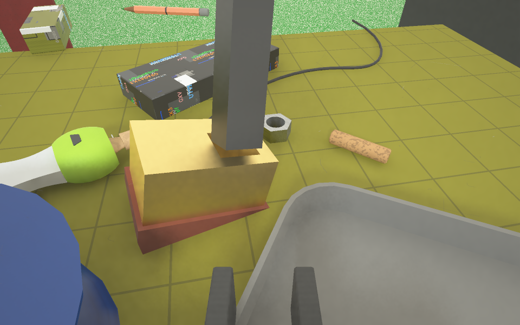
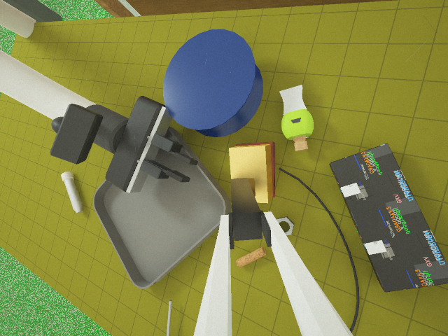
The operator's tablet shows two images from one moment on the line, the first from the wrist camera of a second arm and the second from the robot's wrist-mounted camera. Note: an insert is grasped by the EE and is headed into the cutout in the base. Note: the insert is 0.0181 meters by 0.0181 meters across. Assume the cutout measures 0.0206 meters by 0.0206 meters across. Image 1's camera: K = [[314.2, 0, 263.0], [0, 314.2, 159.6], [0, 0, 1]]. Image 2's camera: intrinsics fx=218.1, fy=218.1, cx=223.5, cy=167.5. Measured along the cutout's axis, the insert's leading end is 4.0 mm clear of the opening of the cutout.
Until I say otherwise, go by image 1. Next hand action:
Swing the insert's rear end 9° right and 19° closer to the camera, pivoting on its tip. Move the insert 1.4 mm left and 6.4 mm farther from the camera. Then slide it straight in.

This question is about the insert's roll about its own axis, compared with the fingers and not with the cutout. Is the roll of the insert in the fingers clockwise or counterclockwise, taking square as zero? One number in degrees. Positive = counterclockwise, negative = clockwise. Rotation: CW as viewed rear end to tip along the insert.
0

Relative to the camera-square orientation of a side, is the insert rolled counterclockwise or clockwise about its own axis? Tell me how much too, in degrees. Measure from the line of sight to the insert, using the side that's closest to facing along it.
25° counterclockwise

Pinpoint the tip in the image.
[236, 144]

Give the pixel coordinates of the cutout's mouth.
[233, 143]

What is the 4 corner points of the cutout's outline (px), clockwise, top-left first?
[206, 133], [244, 131], [260, 154], [220, 157]

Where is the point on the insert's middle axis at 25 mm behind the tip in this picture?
[239, 90]

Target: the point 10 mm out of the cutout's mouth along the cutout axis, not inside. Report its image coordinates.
[237, 126]

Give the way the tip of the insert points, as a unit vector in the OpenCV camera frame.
[-0.08, 0.96, 0.27]

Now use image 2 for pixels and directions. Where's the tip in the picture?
[239, 186]

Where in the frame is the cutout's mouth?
[245, 187]

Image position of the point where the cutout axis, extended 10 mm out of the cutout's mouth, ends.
[243, 189]

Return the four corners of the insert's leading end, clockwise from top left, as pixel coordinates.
[230, 178], [247, 177], [248, 193], [231, 194]

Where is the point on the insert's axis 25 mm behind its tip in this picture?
[240, 192]

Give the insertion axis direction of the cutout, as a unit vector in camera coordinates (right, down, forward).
[0.38, -0.16, 0.91]

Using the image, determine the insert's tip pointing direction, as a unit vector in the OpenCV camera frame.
[0.02, -0.16, 0.99]

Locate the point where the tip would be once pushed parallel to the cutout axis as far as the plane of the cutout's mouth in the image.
[240, 185]

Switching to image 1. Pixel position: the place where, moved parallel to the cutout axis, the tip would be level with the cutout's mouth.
[234, 151]
